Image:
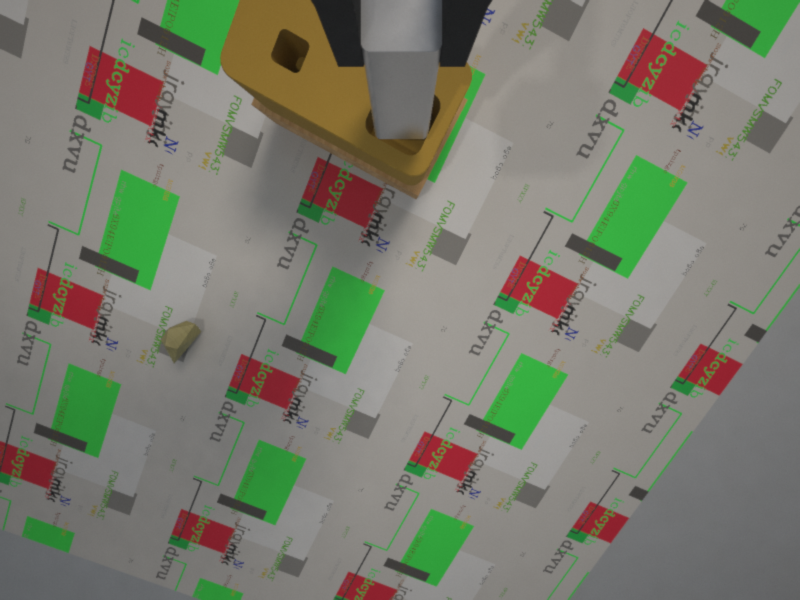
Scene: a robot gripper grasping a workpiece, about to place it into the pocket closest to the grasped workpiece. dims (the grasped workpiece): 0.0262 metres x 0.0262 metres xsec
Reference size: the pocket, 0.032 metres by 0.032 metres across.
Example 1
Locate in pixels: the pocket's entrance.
(402, 115)
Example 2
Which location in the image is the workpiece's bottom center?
(401, 112)
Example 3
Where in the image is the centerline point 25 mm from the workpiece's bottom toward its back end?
(401, 80)
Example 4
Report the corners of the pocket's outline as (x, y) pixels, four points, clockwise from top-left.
(389, 68), (444, 100), (415, 159), (361, 129)
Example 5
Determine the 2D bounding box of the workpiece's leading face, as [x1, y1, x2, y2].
[374, 85, 428, 139]
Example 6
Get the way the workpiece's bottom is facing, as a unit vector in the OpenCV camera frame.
[0.00, 0.00, 1.00]
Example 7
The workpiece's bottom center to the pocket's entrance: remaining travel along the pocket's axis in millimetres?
Hard to tell when looking along the axis: roughly 0 to 15 mm. A look from the side would help.
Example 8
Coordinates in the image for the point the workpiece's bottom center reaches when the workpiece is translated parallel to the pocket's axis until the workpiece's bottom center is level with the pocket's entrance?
(401, 117)
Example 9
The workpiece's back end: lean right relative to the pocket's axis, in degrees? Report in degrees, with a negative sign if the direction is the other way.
0
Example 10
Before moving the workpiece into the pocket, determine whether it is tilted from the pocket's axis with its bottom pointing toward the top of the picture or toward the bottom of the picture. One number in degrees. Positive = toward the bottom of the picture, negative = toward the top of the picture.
+13
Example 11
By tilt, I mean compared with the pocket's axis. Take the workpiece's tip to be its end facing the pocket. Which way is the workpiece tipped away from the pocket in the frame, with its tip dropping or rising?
dropping
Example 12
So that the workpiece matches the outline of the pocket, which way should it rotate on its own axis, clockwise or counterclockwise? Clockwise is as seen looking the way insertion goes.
Clockwise
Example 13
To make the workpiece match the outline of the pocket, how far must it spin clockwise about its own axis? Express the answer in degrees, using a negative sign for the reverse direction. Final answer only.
+28
